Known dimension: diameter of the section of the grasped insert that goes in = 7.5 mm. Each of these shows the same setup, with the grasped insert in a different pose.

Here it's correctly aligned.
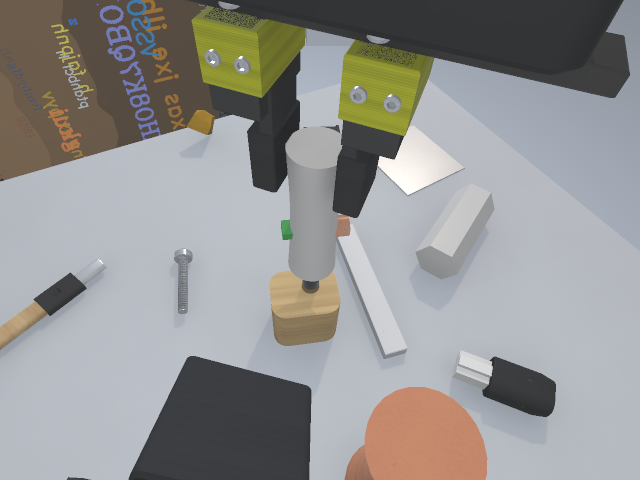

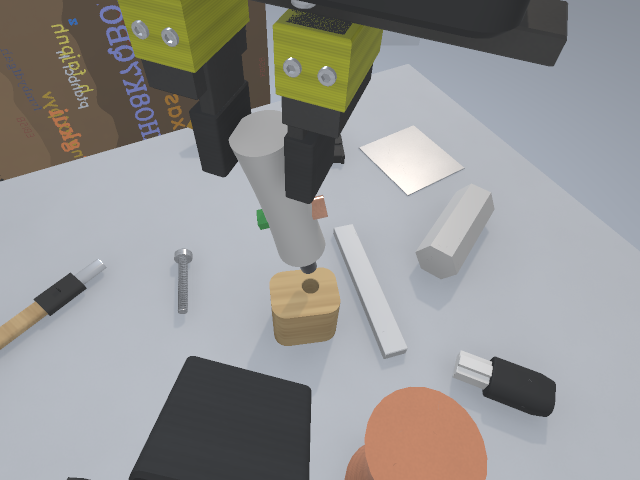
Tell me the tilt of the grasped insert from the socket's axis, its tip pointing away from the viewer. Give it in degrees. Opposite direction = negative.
+4.0

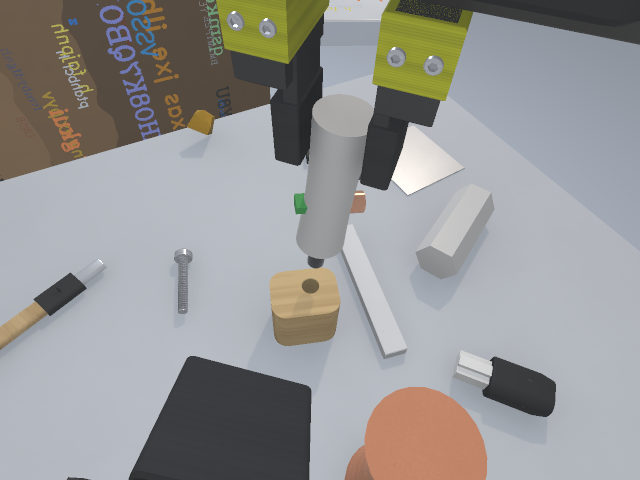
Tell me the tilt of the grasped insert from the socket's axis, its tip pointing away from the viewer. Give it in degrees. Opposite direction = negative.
+1.1

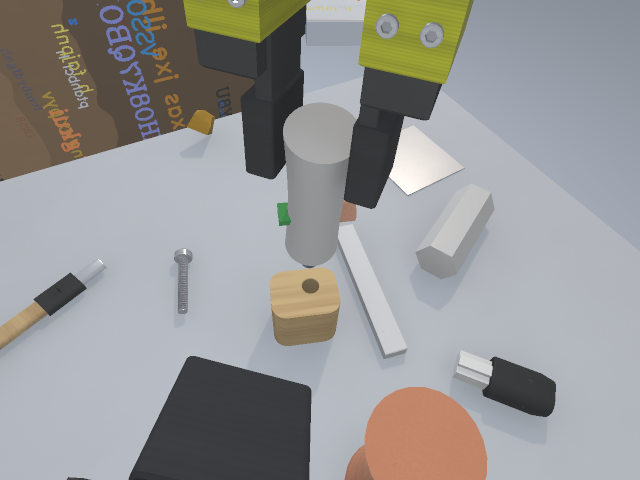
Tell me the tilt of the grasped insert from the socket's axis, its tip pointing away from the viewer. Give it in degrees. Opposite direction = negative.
+10.8

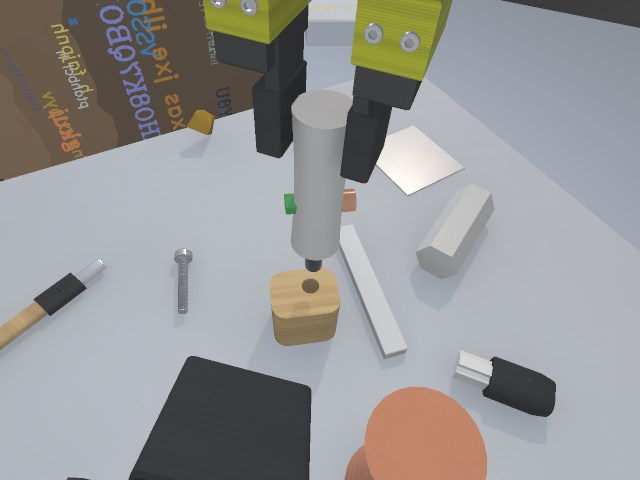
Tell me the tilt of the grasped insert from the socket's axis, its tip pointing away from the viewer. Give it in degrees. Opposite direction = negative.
-1.5

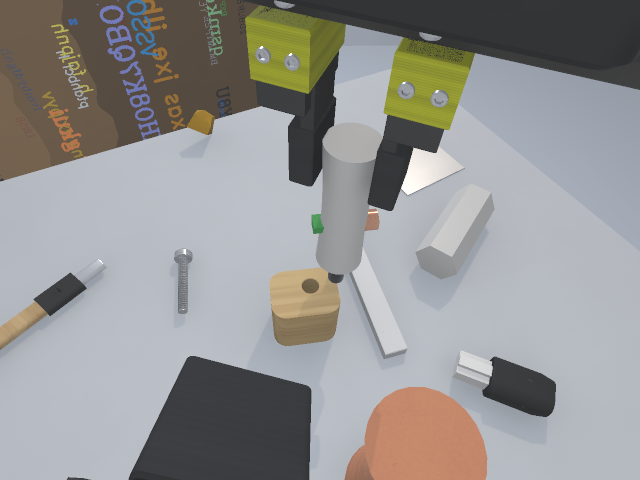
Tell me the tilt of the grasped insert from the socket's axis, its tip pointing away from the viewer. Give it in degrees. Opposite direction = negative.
0.0
